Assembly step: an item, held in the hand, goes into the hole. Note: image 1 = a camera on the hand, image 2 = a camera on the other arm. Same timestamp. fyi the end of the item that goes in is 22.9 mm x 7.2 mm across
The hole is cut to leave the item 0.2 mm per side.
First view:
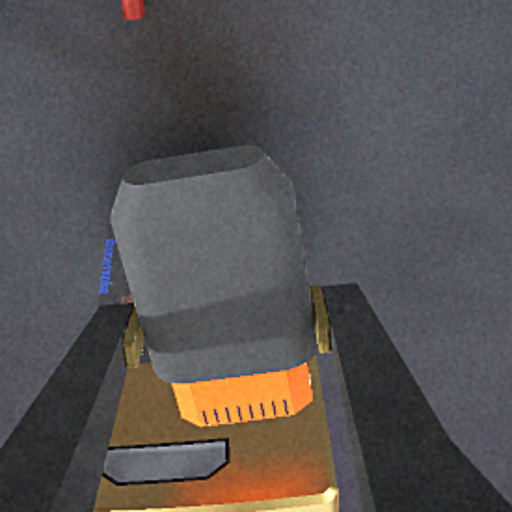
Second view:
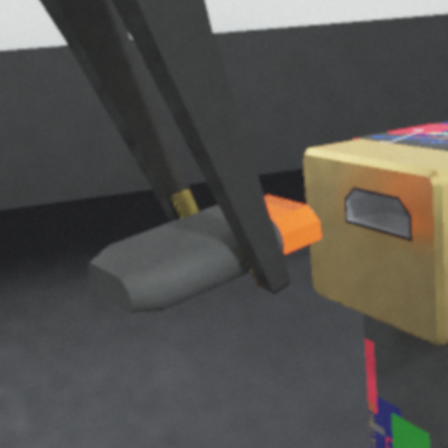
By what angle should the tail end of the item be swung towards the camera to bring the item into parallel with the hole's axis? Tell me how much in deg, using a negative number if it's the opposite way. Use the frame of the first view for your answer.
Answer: 8

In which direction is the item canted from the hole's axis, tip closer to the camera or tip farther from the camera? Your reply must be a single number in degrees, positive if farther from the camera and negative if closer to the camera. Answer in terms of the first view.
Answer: -8

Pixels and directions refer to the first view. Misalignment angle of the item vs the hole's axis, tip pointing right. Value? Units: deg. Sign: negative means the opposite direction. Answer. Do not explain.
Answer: 3

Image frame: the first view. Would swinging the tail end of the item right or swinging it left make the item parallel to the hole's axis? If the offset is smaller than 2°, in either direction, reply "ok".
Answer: Right

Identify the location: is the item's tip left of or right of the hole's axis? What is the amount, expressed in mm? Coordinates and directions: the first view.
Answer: 16.8 mm right
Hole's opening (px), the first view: (162, 462)
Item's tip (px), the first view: (247, 407)
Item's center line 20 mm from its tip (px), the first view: (226, 317)
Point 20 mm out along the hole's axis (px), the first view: (143, 392)
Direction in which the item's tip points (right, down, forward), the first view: [0.19, 0.90, 0.40]
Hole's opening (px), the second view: (376, 211)
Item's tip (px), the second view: (290, 214)
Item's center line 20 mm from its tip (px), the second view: (219, 242)
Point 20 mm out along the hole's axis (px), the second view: (302, 229)
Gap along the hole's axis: 12.7 mm
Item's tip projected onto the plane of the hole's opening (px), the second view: (334, 204)
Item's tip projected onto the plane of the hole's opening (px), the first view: (253, 451)
